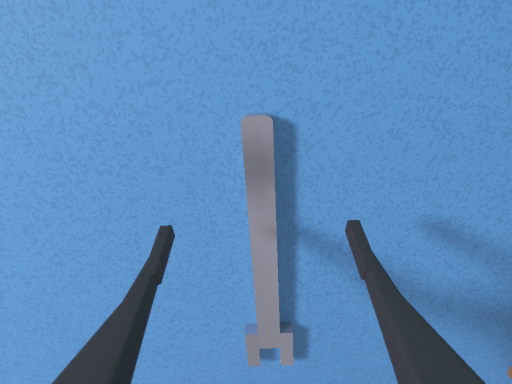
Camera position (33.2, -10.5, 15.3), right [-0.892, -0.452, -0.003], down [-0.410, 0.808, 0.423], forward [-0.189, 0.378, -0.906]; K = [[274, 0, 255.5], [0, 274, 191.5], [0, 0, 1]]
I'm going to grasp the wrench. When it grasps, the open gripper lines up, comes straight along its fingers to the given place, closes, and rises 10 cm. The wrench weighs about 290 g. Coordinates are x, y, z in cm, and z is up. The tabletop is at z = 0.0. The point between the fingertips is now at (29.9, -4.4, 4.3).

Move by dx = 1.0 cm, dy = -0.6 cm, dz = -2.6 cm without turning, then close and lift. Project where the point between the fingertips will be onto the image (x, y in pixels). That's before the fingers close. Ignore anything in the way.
(247, 186)

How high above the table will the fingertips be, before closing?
1.8 cm

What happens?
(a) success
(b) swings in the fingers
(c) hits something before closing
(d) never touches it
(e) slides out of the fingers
d

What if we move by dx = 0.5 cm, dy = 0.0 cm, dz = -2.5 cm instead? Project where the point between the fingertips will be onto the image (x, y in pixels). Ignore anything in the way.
(251, 200)

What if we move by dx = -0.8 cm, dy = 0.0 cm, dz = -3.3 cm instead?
(270, 202)

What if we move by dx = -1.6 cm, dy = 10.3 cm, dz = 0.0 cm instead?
(206, 362)

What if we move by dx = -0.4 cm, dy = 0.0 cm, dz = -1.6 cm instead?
(265, 214)

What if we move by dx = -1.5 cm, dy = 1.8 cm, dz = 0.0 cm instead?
(269, 266)

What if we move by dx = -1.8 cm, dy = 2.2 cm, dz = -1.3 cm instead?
(269, 258)
